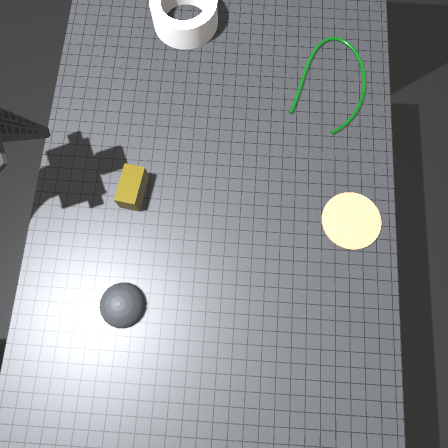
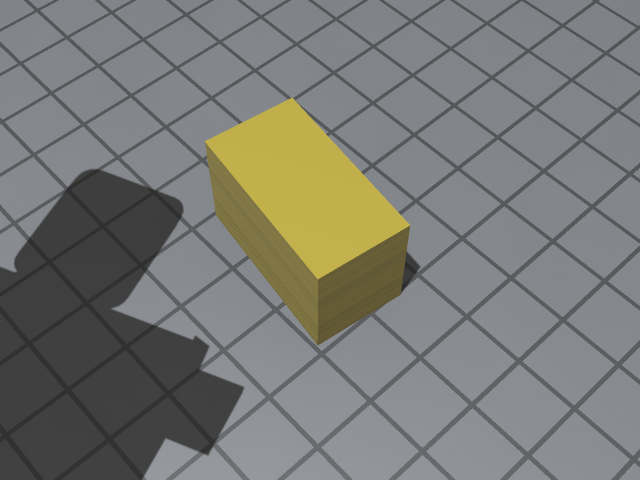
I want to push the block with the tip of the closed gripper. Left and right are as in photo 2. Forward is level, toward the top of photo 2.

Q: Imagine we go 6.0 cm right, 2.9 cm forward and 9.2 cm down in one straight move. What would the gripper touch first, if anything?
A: Nothing
